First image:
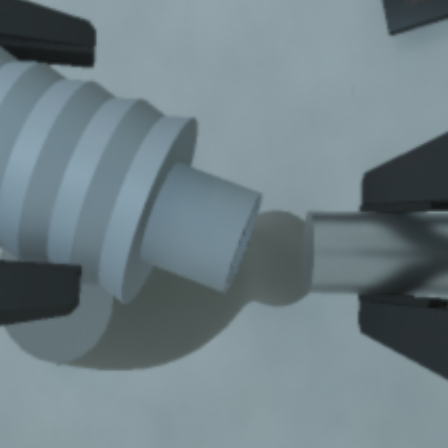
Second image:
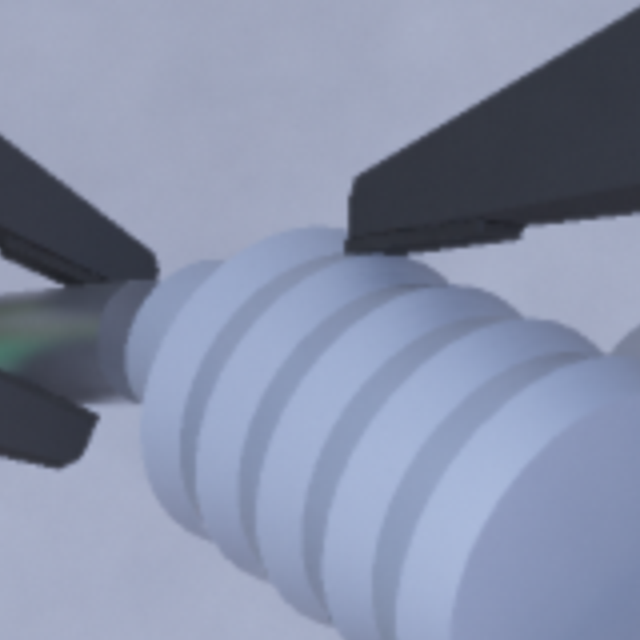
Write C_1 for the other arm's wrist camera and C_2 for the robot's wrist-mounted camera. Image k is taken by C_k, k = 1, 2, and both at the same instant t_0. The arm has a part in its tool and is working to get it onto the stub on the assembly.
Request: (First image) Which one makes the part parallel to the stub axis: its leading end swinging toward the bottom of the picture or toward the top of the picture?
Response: Up
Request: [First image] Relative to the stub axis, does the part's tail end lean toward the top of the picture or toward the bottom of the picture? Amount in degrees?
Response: 20° up
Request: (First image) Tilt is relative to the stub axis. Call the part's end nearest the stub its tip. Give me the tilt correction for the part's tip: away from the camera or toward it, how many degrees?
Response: Away from the camera, 8°
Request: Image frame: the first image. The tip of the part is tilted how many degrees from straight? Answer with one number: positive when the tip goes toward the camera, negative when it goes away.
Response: +8°
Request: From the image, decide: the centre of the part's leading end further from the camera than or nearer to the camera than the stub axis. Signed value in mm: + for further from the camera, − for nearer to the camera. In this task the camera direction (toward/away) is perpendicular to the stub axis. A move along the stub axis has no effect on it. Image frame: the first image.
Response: -2.4
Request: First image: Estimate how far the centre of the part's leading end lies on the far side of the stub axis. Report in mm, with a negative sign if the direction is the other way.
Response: -2.4
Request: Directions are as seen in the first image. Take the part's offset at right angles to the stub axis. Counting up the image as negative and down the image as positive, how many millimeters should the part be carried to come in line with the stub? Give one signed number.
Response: +1.5 mm
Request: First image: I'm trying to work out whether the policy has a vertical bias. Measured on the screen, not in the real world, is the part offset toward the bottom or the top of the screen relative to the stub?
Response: Top
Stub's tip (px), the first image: (308, 252)
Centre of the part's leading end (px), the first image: (244, 243)
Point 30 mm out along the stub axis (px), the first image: (159, 249)
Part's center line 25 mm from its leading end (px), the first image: (128, 199)
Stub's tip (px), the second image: (147, 342)
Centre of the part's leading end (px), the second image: (195, 340)
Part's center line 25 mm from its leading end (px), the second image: (322, 413)
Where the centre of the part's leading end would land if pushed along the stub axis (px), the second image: (130, 343)
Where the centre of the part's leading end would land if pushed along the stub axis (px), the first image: (309, 244)
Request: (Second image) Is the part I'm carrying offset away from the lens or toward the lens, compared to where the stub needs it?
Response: It's offset toward the lens.
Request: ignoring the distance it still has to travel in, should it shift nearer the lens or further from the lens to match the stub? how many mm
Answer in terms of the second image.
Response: further from the lens, 2.8 mm
